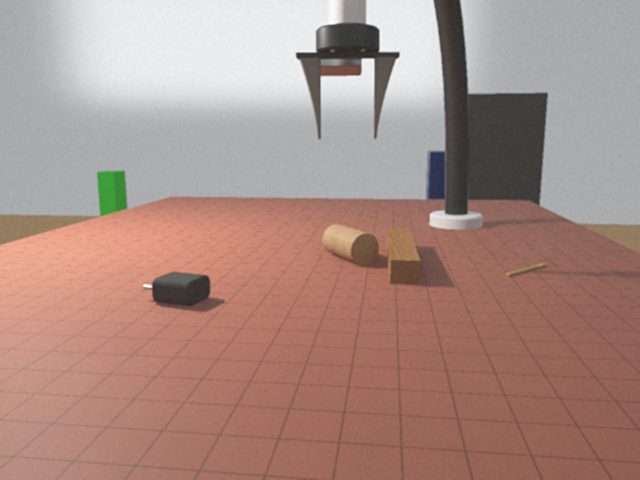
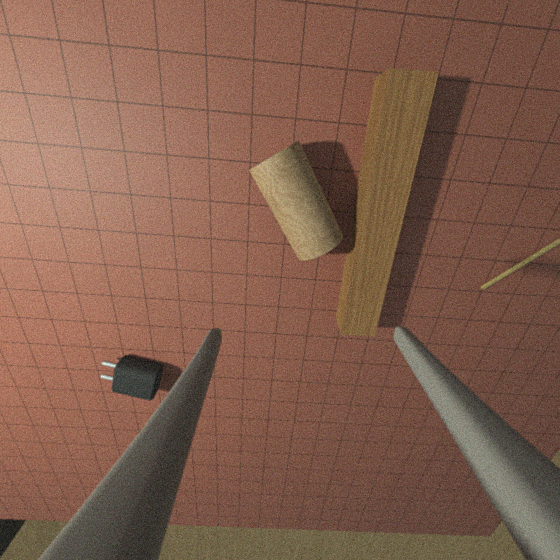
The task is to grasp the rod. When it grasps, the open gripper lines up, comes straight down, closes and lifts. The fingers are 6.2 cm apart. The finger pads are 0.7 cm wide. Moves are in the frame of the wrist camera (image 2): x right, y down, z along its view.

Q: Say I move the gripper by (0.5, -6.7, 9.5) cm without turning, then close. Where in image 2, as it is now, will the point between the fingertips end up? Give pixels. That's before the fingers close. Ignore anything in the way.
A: (301, 211)

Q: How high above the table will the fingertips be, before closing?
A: 3.8 cm

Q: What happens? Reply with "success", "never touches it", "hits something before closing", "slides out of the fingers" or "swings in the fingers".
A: slides out of the fingers

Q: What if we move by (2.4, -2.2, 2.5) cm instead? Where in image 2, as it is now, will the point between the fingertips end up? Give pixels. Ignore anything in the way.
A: (355, 274)

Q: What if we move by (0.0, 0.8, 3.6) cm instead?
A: (300, 334)

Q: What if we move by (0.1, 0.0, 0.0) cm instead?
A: (309, 333)

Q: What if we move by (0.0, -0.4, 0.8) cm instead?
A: (305, 318)

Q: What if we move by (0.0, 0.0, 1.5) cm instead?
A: (304, 326)

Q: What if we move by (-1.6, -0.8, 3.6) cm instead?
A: (267, 302)

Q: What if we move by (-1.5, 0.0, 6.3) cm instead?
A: (271, 312)

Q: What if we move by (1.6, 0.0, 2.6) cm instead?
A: (336, 322)
